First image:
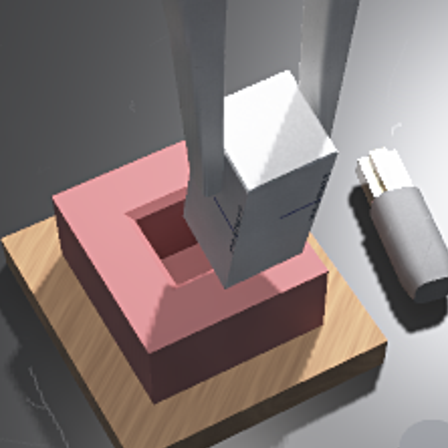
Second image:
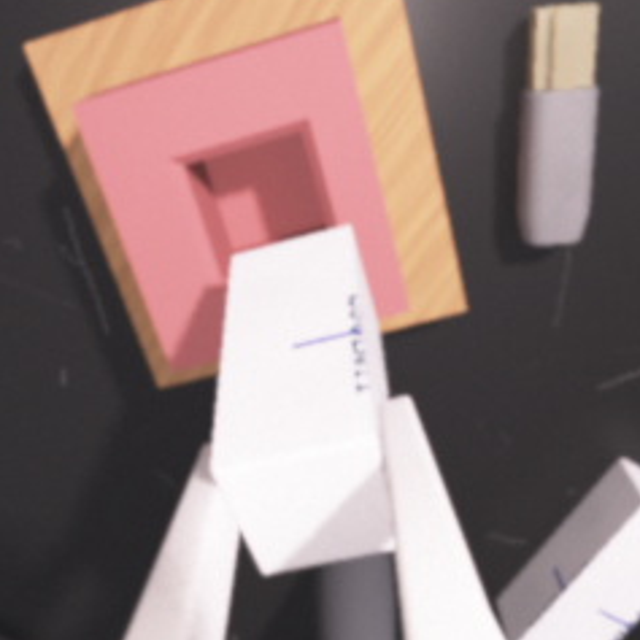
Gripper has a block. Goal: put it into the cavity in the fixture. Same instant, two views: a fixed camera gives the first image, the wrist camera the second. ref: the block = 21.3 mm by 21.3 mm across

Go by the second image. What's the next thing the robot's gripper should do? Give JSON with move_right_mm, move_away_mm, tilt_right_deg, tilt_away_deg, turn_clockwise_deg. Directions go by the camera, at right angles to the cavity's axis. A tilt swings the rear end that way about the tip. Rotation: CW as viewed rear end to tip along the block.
{"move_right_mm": -11.3, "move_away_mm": -9.9, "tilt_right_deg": -5, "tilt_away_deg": -13, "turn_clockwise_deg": 0}

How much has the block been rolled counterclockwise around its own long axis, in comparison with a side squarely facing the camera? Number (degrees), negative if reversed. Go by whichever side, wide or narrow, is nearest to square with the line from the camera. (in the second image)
14.3
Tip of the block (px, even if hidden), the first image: x=242, y=235
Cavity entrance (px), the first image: x=195, y=230
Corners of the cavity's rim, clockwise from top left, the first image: x=134, y=215, x=213, y=181, x=257, y=244, x=176, y=281
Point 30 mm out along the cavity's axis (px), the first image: x=192, y=154
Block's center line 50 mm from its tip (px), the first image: x=265, y=141
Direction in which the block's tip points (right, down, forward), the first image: [-0.10, 0.29, 0.95]
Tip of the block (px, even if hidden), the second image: x=307, y=290
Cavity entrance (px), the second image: x=259, y=210
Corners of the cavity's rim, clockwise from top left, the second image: x=181, y=167, x=301, y=132, x=333, y=252, x=220, y=283
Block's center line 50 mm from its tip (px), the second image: x=313, y=484
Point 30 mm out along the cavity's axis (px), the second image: x=245, y=255
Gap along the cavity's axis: 10.8 mm
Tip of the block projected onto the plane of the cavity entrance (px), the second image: x=308, y=272
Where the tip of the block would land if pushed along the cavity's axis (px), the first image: x=242, y=260
